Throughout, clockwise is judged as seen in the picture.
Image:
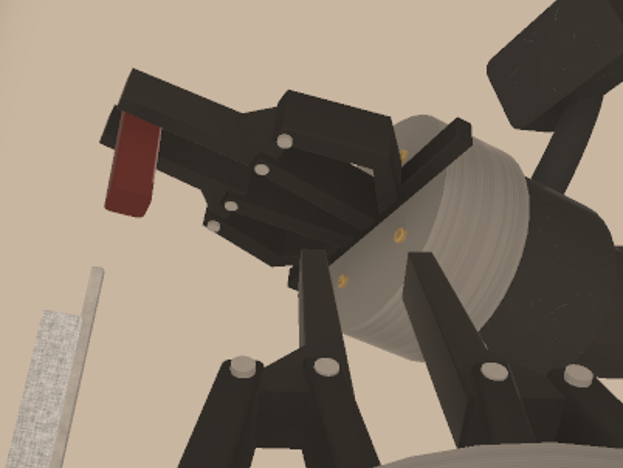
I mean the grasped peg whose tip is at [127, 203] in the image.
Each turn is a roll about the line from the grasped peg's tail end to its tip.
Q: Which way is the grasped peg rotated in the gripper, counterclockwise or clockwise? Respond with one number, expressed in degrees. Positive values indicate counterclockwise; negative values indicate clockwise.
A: 5
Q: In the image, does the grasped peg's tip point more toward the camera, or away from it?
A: Toward
